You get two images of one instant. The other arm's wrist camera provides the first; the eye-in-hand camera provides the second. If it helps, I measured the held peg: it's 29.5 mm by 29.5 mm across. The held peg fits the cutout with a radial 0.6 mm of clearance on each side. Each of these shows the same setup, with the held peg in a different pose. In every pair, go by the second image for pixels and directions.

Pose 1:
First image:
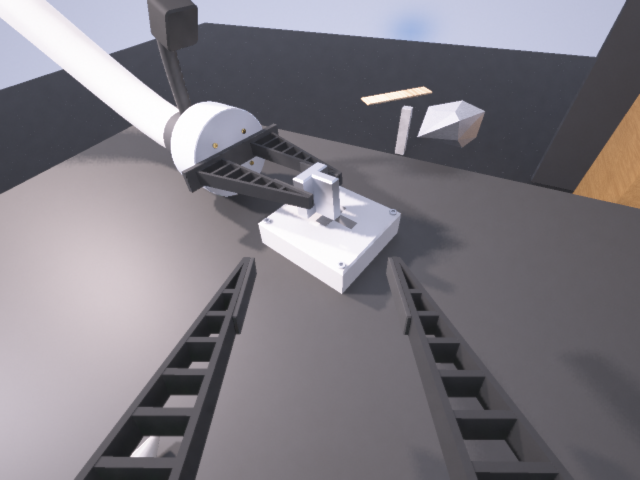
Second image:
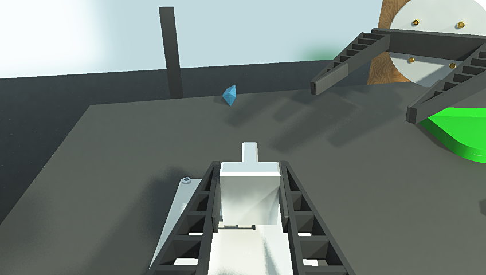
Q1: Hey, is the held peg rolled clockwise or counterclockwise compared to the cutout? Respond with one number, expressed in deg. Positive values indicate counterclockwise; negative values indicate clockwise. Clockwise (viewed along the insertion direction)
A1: 0.0

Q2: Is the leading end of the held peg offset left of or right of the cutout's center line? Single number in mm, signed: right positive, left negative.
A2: +11.8

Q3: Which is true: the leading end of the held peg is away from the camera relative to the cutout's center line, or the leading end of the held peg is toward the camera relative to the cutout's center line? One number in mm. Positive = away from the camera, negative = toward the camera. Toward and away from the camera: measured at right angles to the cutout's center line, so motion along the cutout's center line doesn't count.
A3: -8.9
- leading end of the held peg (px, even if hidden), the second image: [250, 206]
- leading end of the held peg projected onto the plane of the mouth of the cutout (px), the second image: [250, 221]
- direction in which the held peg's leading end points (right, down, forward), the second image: [0.02, 0.85, 0.52]
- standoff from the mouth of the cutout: 11.1 mm

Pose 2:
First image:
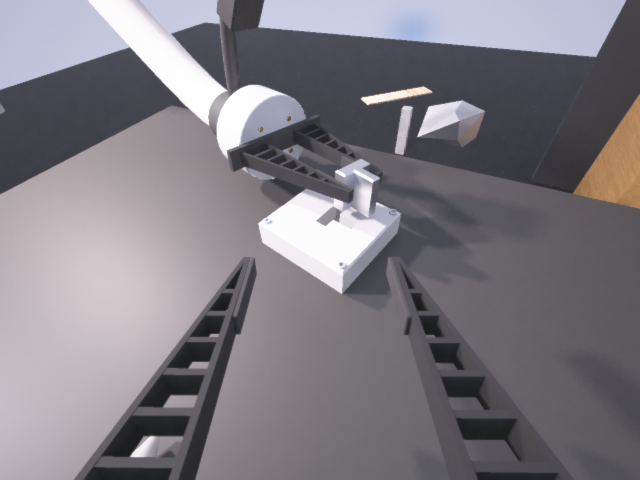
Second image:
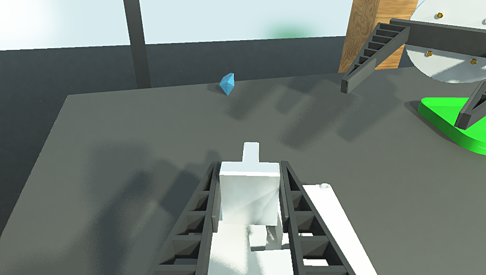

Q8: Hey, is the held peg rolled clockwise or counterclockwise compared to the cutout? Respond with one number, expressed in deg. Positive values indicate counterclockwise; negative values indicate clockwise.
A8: -8.7

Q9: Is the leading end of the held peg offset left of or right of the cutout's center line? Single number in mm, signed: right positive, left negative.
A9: -14.7

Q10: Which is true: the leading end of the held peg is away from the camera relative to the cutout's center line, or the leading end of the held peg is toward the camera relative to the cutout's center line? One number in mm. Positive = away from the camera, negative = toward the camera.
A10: +6.4
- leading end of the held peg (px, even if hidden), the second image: [250, 206]
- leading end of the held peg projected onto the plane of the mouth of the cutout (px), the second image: [250, 216]
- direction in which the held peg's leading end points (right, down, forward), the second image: [0.02, 0.85, 0.52]
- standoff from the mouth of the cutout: 8.0 mm

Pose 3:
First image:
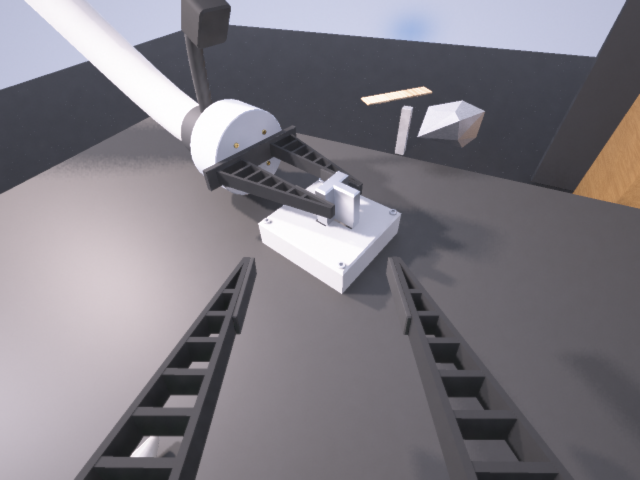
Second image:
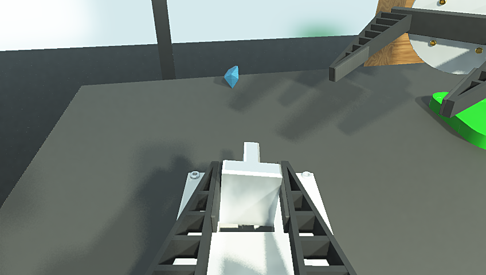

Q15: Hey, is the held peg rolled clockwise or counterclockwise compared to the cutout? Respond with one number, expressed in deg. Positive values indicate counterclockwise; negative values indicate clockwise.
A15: -1.2

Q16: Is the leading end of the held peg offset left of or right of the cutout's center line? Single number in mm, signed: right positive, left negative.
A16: 0.0

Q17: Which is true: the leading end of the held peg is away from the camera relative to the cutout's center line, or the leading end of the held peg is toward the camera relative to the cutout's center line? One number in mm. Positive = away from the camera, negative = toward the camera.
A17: +2.4
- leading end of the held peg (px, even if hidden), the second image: [246, 206]
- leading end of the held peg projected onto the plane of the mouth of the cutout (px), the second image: [246, 208]
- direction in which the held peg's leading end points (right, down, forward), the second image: [-0.08, 0.85, 0.52]
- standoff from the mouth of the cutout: 1.1 mm

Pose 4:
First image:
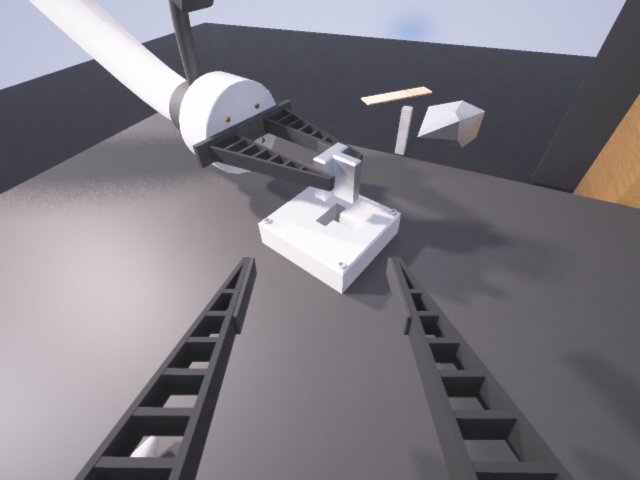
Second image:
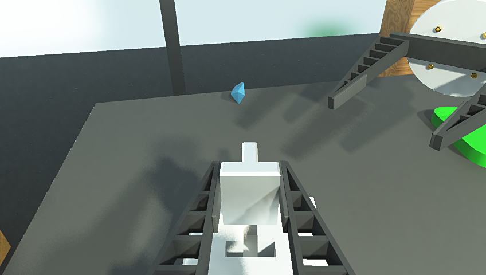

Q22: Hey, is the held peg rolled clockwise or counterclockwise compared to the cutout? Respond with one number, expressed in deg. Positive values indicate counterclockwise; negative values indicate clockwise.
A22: 0.0

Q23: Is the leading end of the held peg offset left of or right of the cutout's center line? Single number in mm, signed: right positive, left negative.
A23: 0.0

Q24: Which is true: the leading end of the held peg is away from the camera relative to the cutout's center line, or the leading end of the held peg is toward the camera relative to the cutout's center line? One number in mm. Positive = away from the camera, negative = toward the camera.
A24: 0.0
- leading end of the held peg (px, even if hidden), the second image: [250, 206]
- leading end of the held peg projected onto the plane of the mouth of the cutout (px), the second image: [250, 236]
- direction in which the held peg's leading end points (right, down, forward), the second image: [0.02, 0.85, 0.52]
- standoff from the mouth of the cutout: 25.6 mm
